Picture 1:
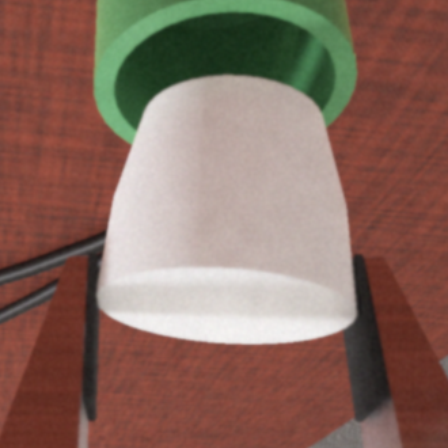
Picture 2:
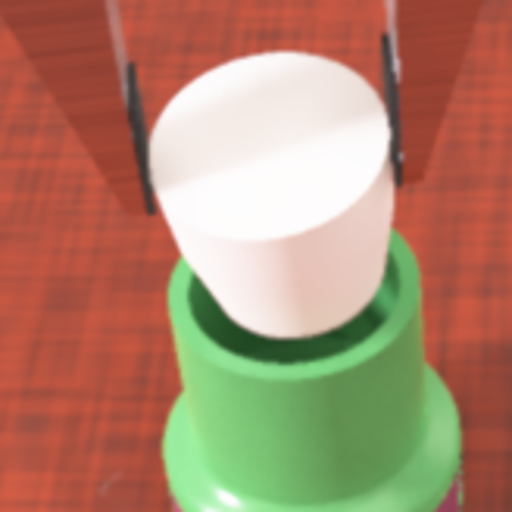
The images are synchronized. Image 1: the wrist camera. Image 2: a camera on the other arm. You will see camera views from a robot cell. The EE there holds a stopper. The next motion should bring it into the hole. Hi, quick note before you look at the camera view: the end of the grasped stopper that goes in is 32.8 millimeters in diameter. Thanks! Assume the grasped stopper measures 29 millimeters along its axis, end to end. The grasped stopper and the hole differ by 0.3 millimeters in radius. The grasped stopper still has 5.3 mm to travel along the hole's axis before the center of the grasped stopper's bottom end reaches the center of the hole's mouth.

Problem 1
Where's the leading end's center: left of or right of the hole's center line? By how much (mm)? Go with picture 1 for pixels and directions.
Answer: 1 mm right
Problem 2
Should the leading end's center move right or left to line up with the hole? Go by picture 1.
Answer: Left
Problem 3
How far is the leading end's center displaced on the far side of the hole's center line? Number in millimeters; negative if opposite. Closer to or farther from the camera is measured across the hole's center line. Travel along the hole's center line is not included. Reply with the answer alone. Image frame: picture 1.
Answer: 1
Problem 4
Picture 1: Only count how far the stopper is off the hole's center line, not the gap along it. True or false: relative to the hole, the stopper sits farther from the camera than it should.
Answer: True
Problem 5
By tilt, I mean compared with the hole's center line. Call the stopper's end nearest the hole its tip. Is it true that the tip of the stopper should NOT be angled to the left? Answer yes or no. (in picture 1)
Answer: no
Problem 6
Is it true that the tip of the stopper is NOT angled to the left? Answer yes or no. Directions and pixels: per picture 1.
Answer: yes
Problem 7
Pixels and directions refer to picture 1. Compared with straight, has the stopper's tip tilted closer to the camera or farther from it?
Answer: Closer to the camera.
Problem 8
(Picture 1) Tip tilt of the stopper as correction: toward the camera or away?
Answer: As correction, the tip should be tilted 6° away from the camera.
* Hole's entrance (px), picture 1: x=223, y=91
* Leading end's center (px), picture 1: x=232, y=125
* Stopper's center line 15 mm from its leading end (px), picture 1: x=227, y=217
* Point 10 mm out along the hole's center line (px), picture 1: x=227, y=145
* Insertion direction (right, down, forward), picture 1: [0.00, -0.87, 0.50]
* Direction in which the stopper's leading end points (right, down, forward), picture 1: [0.09, -0.92, 0.39]
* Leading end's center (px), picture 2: x=299, y=267
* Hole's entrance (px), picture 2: x=293, y=286
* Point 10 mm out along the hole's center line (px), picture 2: x=288, y=240
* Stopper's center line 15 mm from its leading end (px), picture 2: x=283, y=205
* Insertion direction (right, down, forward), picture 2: [0.09, 0.67, 0.74]
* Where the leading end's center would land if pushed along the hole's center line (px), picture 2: x=301, y=291
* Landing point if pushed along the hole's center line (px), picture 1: x=230, y=97
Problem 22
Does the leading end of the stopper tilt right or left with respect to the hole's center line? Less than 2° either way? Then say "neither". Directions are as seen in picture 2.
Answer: Right
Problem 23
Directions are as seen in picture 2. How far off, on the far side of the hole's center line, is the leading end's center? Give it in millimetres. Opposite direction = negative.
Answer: -1
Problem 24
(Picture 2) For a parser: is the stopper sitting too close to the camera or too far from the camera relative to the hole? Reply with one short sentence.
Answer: It is too close to the camera.
